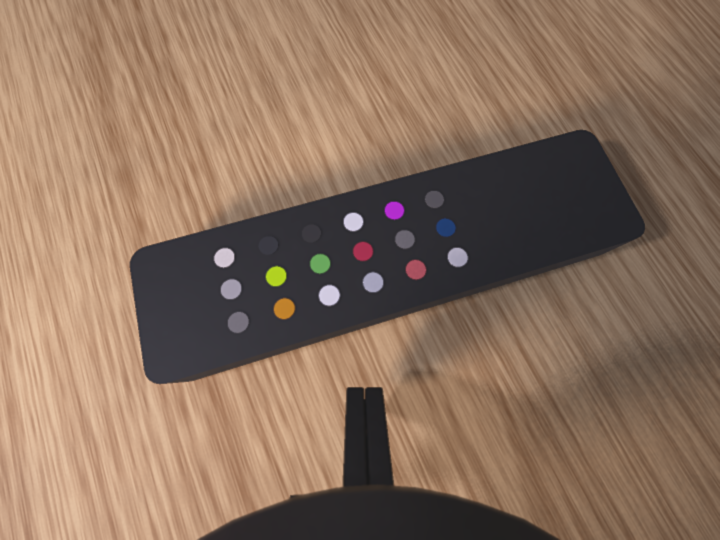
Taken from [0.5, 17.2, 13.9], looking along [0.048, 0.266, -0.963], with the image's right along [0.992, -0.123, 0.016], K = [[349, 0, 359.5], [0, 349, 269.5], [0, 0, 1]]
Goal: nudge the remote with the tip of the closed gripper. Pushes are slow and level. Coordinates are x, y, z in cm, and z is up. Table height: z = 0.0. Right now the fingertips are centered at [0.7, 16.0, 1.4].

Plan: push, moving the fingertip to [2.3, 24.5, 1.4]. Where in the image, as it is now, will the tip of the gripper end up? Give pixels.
[377, 174]

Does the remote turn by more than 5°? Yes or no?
Yes

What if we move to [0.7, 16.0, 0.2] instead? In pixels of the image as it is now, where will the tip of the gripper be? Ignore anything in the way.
[363, 401]

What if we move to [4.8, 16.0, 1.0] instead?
[480, 387]
